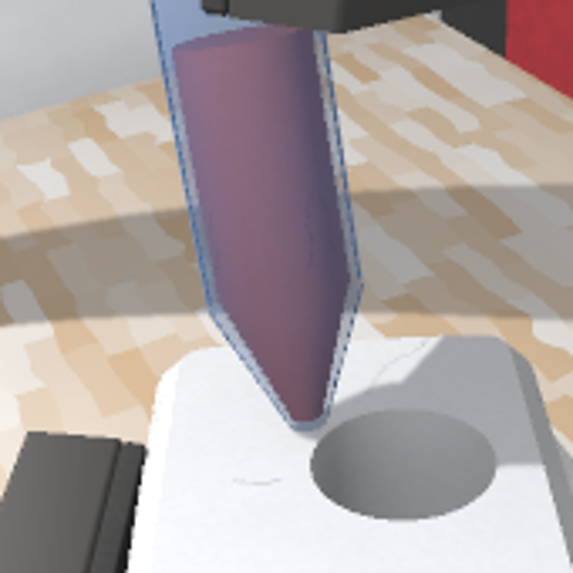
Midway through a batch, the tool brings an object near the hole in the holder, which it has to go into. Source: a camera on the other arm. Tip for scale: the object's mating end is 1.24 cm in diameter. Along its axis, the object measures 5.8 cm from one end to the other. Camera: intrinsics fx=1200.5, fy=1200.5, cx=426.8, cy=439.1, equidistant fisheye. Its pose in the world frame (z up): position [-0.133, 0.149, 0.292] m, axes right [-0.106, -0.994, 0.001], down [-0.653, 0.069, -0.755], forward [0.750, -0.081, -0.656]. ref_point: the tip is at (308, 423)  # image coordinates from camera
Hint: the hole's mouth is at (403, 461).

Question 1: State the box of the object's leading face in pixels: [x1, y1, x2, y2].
[290, 415, 326, 432]
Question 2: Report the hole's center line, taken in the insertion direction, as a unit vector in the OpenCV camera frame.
[0.00, 0.81, 0.58]
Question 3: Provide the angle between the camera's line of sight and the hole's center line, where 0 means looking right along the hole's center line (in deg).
53°
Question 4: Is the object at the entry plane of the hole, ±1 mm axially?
Yes
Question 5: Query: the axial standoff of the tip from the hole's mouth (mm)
0.5 mm
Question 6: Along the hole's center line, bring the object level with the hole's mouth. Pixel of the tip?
(308, 427)
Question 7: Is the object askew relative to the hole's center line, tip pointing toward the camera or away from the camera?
Toward
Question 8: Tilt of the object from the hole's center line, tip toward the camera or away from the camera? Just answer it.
Toward
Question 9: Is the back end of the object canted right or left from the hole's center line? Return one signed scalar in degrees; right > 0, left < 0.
-6
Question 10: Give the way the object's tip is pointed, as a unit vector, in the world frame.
[-0.25, -0.10, -0.96]
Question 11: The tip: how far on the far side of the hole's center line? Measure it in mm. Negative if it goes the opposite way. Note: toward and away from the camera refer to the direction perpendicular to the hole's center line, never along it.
+5.2
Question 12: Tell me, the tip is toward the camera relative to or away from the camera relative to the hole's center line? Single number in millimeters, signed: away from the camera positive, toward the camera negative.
+5.2
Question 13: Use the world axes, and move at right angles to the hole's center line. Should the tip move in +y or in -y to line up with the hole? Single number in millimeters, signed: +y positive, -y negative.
-7.4
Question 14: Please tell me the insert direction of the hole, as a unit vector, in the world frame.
[-0.09, 0.01, -1.00]
